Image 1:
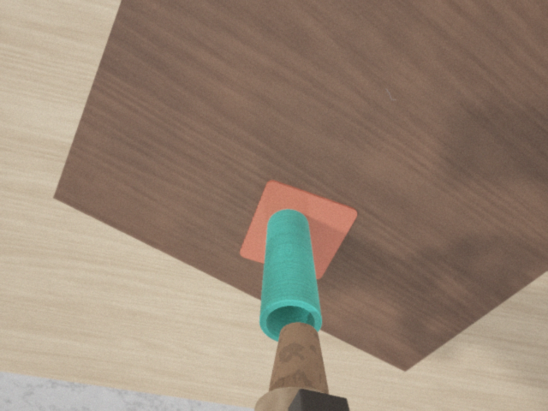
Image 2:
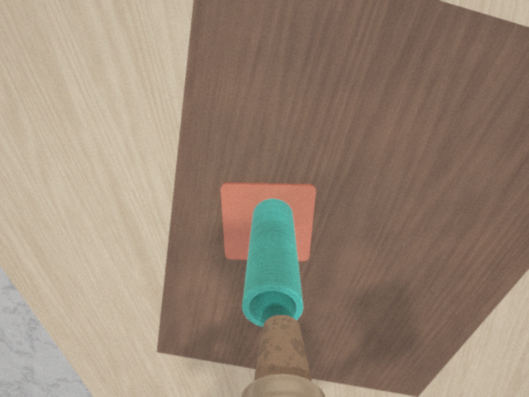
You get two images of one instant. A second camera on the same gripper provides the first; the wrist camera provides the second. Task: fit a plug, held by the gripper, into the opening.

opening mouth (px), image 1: (290, 323)
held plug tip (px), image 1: (299, 336)
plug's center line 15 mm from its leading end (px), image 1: (298, 379)
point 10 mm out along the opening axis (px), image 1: (291, 348)
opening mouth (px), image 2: (272, 308)
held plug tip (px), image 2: (281, 328)
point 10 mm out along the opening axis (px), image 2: (272, 332)
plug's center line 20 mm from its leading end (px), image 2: (282, 386)
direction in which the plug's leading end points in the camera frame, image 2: [0.03, -0.43, 0.90]
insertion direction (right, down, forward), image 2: [0.03, -0.47, 0.88]
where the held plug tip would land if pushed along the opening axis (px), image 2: (280, 311)
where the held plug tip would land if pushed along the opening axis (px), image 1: (298, 319)
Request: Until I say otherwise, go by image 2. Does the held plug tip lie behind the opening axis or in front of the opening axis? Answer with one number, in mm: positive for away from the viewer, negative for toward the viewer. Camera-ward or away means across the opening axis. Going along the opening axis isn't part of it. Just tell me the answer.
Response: 1.8
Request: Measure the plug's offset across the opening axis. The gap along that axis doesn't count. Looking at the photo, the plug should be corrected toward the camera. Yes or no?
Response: Yes
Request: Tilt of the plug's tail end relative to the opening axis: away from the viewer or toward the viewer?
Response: toward
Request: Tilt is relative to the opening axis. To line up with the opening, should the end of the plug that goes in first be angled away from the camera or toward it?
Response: toward
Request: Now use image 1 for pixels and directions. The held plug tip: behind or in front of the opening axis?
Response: in front
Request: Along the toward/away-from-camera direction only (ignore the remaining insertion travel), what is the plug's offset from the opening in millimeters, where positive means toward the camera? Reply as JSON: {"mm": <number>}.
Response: {"mm": 2.2}
